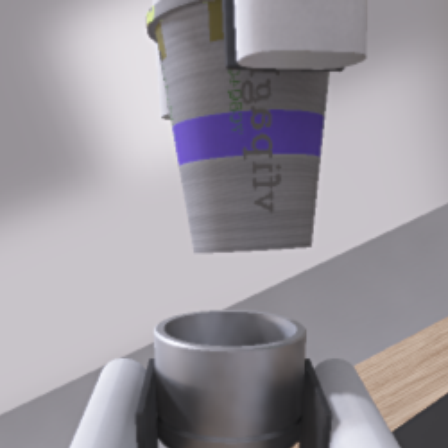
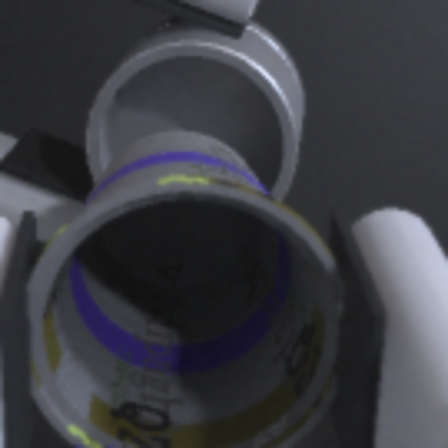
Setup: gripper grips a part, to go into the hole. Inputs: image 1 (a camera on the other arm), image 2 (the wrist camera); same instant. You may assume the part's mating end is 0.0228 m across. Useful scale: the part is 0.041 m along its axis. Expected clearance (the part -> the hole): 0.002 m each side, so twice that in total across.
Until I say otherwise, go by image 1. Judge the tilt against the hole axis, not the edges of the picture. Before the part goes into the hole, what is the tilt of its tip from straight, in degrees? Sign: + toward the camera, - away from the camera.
+8°
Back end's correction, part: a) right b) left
a
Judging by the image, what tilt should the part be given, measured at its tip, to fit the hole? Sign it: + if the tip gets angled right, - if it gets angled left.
-3°
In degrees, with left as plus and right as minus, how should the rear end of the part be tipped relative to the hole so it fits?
-3°
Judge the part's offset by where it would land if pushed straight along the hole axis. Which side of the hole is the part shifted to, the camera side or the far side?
The far side, 1.6 mm.
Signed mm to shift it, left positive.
4.2 mm
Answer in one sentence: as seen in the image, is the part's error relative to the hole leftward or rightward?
Its error is rightward.
